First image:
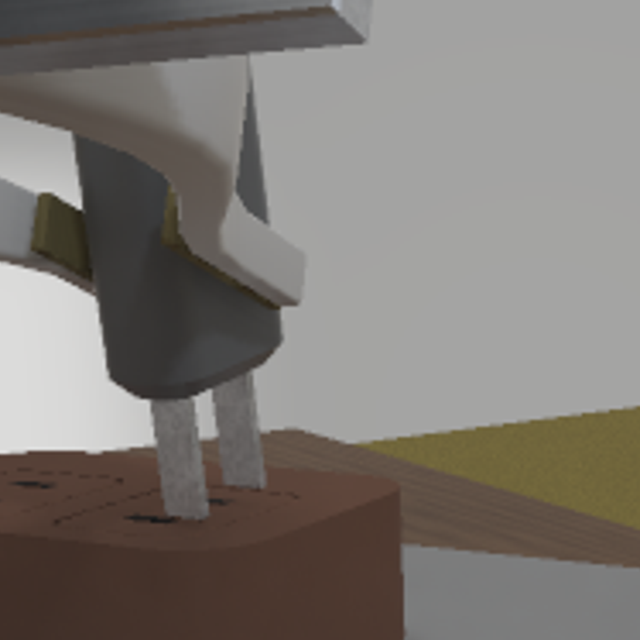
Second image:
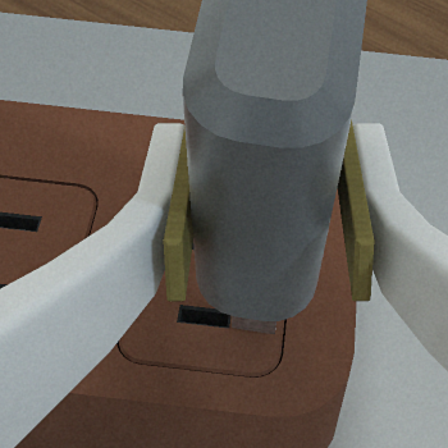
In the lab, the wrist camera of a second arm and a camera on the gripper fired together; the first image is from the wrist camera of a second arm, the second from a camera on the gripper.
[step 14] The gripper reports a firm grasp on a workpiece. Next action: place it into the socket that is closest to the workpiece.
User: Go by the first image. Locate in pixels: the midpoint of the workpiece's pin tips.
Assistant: (217, 502)

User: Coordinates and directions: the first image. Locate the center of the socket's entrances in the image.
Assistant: (179, 509)

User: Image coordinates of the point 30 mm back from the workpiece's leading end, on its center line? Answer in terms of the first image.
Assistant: (188, 288)

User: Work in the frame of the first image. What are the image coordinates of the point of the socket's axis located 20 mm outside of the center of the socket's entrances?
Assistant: (172, 367)

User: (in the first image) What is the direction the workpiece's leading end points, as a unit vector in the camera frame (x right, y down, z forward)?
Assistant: [0.08, 0.96, 0.29]

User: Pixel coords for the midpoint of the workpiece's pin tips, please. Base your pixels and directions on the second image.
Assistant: (260, 286)

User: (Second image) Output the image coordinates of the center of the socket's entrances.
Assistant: (210, 279)

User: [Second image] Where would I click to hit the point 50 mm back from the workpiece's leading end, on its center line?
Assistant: (275, 95)

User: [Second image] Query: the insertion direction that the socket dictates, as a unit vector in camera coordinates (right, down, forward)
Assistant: [-0.05, 0.65, 0.76]

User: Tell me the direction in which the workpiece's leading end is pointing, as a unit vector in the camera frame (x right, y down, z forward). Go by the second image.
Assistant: [-0.04, 0.54, 0.84]

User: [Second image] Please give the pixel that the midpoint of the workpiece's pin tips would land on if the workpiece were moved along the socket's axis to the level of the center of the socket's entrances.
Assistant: (260, 293)

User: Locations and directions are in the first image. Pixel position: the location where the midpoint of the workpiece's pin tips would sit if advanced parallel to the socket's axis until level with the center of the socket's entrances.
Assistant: (218, 516)

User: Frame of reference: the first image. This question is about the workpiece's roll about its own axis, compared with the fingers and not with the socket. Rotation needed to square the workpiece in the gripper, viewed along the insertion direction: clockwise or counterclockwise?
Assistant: Counterclockwise

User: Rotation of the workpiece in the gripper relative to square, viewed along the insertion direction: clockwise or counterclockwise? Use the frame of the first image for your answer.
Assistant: Clockwise

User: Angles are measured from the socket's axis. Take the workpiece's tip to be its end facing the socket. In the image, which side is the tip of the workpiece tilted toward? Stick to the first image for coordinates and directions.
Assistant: Right

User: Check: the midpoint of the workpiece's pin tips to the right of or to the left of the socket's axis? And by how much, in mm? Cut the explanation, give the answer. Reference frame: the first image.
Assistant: right, 5.2 mm

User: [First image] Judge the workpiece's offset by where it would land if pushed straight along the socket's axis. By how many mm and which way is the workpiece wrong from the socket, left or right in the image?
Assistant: 5.2 mm right

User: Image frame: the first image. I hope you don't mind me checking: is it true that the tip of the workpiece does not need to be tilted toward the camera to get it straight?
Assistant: No

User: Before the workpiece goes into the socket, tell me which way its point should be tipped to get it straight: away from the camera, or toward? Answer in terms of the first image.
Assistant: Toward

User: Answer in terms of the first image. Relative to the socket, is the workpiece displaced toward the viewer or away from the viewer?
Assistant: Toward the viewer

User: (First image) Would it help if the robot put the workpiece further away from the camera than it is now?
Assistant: Yes

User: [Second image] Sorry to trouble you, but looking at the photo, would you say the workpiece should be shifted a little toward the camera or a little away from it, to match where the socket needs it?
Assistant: away
